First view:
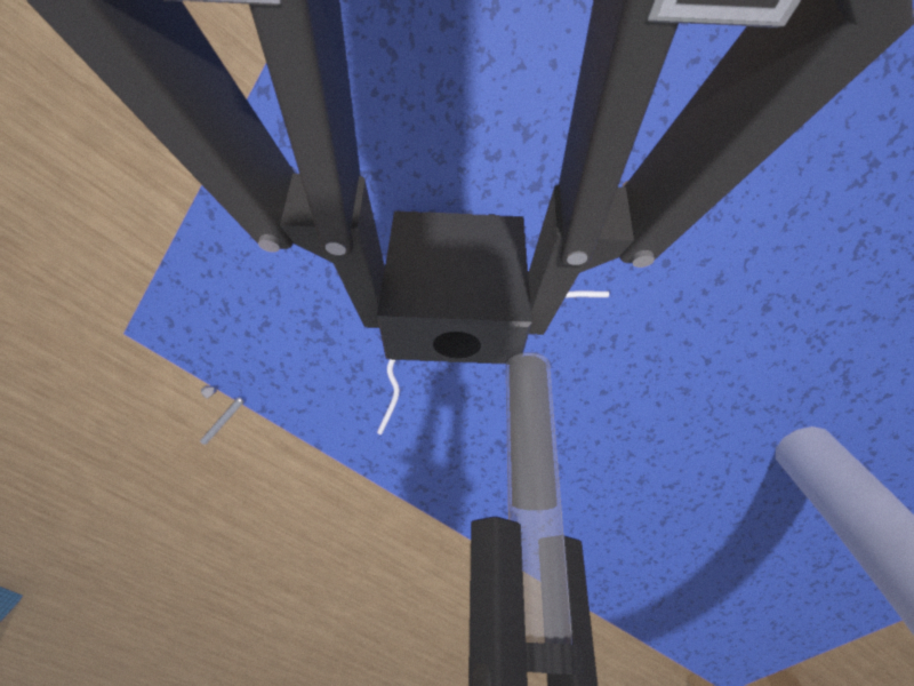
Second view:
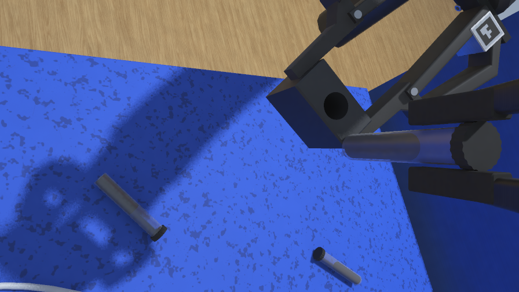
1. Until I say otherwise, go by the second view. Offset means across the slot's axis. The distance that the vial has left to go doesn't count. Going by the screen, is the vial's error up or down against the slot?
The error is down on the screen.

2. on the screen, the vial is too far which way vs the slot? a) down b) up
a

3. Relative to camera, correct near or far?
Near
